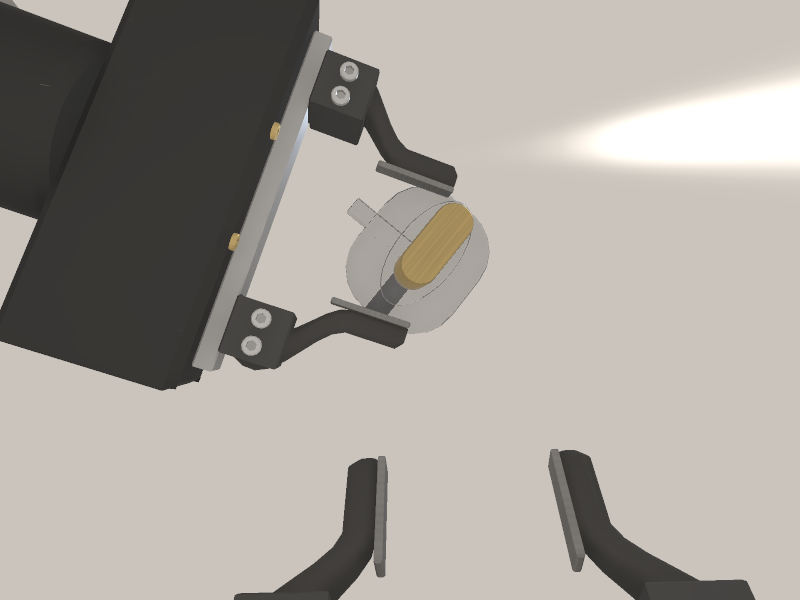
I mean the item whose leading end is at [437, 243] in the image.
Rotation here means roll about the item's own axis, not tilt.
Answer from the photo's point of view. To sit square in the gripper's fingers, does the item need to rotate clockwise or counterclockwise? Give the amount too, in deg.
Counterclockwise, 21°
